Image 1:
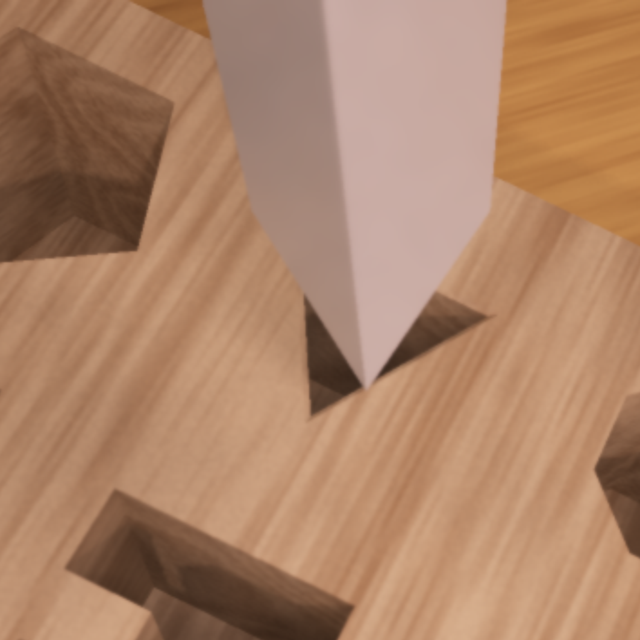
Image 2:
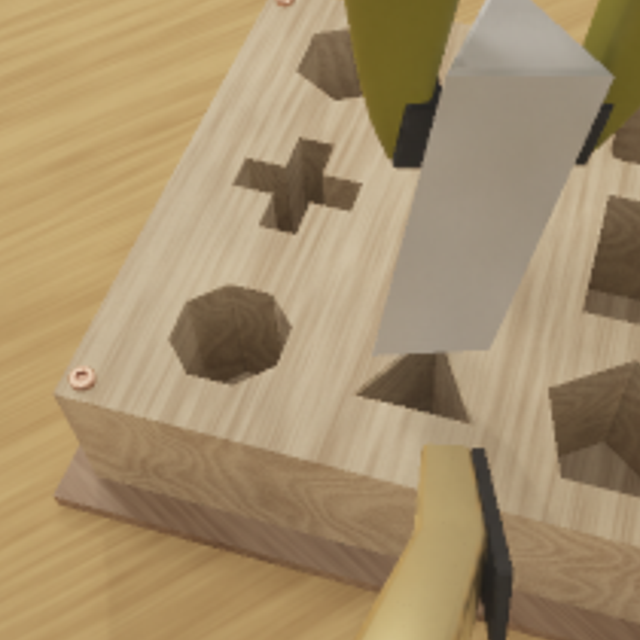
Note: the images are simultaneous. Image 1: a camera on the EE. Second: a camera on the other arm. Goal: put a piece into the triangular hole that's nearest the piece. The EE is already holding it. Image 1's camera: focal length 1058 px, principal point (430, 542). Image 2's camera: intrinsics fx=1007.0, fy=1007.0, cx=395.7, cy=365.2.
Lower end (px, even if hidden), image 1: (369, 272)
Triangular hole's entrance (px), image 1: (367, 314)
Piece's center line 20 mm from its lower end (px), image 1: (359, 147)
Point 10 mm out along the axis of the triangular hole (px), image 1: (373, 272)
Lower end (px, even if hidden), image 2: (425, 325)
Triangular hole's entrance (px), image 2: (421, 380)
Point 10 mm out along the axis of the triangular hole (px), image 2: (423, 358)
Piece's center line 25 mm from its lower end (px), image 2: (446, 262)
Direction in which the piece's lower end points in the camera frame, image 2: [-0.16, 0.50, 0.85]
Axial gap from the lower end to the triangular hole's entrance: 17.0 mm
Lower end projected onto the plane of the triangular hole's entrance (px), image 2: (422, 364)
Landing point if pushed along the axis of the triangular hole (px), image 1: (359, 344)

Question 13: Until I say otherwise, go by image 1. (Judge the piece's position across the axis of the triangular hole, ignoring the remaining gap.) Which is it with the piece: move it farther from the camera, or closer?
Move it farther from the camera, 4.7 mm.

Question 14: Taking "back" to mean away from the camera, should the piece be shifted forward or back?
back

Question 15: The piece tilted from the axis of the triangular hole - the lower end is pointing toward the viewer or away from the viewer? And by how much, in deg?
Toward, 3°

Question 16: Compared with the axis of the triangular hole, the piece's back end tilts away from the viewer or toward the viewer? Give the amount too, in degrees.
Away, 3°

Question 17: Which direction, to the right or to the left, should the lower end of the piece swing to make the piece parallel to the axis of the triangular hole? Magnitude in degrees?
Left, 8°

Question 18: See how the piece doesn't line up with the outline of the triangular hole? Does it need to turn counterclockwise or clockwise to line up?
clockwise

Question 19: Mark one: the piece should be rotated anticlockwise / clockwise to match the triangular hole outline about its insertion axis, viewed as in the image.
clockwise

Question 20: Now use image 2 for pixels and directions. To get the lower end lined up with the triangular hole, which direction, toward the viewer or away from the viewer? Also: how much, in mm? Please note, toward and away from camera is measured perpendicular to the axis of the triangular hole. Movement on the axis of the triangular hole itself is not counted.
Toward, 4.7 mm

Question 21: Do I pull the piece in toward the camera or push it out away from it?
Pull it in toward the camera, 4.7 mm.
